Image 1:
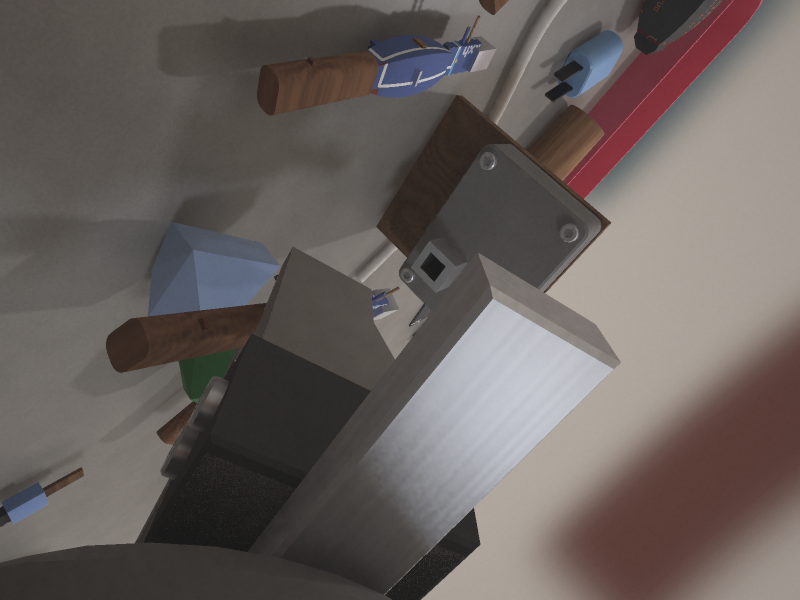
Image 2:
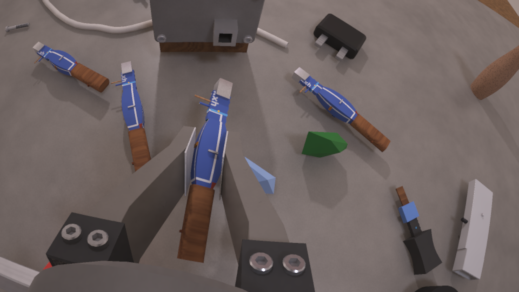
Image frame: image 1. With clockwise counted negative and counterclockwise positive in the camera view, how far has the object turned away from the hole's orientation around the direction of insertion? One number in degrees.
-20°

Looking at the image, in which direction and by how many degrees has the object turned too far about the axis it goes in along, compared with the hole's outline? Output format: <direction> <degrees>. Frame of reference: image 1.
clockwise 20

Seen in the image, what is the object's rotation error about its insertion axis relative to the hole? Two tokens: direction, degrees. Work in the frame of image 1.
clockwise 20

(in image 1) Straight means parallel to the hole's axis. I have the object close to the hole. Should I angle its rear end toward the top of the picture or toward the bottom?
Bottom

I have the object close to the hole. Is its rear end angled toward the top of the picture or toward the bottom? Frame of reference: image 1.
Top

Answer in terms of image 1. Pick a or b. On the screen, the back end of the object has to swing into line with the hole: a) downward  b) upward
a

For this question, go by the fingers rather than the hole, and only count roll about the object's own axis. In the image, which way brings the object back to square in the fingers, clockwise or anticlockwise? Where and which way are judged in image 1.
anticlockwise

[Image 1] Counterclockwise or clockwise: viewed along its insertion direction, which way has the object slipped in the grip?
It has slipped clockwise in the grip.

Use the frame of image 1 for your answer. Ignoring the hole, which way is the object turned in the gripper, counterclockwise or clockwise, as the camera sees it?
It's turned clockwise in the gripper.

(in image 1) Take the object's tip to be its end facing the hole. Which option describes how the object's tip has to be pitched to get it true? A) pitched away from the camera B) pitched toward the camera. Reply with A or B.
B

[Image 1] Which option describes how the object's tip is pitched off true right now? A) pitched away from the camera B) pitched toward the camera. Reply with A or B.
A

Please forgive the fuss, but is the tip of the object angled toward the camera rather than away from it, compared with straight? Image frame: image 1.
No

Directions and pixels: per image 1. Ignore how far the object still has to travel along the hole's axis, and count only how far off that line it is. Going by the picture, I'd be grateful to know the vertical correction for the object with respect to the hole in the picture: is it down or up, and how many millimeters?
Up, 6 mm

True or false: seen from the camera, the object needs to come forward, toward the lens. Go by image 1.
False

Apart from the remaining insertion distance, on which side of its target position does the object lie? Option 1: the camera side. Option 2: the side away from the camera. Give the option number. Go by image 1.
1
